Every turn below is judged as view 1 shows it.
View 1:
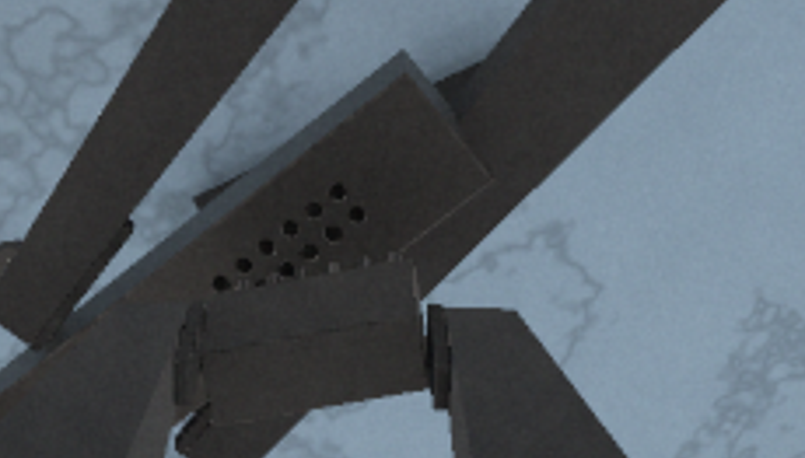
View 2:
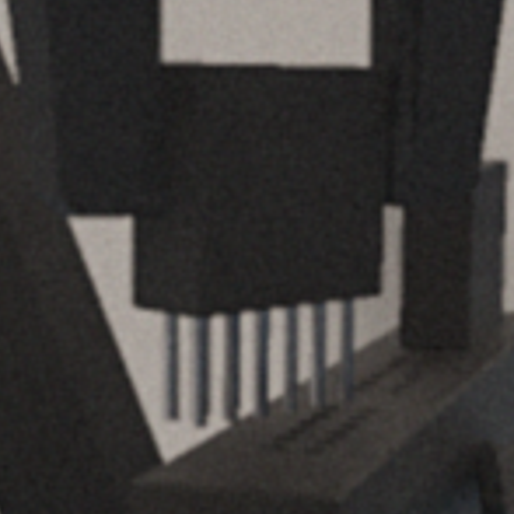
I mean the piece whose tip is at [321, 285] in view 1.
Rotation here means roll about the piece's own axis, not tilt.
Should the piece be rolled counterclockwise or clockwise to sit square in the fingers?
Clockwise
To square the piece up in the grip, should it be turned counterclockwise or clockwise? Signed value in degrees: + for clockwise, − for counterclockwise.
12
